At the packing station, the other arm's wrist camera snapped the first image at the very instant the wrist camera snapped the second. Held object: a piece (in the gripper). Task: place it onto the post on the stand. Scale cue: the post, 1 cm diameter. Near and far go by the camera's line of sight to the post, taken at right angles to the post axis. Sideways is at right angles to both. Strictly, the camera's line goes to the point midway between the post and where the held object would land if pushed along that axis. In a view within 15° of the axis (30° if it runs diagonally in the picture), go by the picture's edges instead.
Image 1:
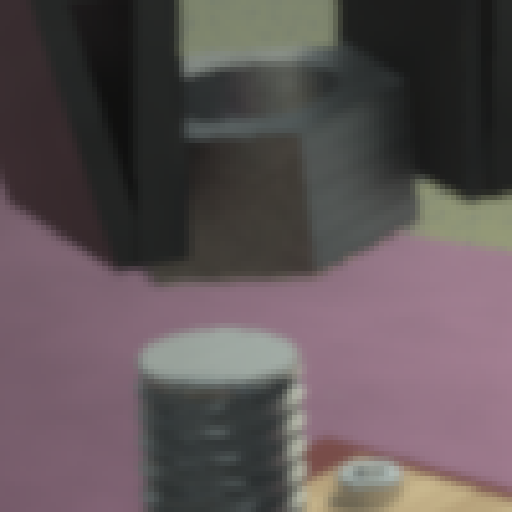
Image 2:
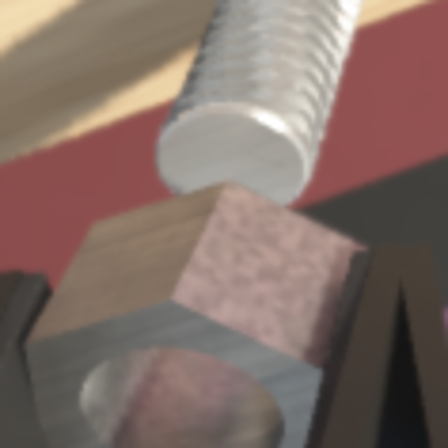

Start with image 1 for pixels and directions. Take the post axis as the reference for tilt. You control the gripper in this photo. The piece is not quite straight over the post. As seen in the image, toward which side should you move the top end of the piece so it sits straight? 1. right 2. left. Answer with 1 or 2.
1
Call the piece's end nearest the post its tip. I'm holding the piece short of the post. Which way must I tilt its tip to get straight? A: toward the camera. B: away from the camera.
A
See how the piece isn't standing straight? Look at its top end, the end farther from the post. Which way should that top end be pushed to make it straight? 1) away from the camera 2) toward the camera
1
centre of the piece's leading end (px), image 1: (262, 232)
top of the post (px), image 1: (217, 355)
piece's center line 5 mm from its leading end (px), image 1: (252, 149)
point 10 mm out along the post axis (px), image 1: (210, 189)
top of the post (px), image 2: (231, 166)
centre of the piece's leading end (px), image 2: (239, 287)
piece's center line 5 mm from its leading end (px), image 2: (207, 359)
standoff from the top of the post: 8 mm
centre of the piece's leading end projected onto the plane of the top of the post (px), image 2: (271, 190)
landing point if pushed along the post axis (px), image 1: (267, 360)
